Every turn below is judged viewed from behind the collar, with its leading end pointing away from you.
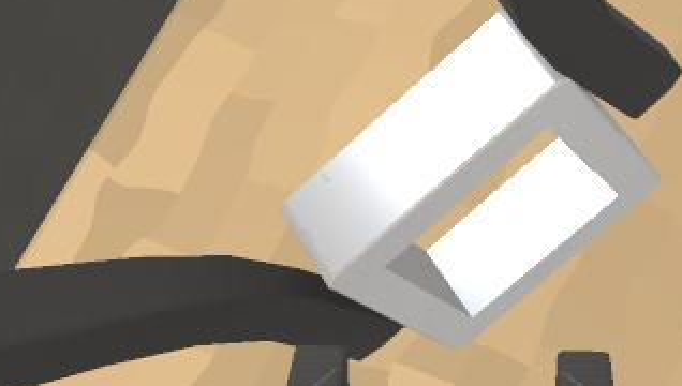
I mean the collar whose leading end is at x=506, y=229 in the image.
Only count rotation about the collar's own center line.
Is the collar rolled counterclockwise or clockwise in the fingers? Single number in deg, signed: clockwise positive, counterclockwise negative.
-8.5
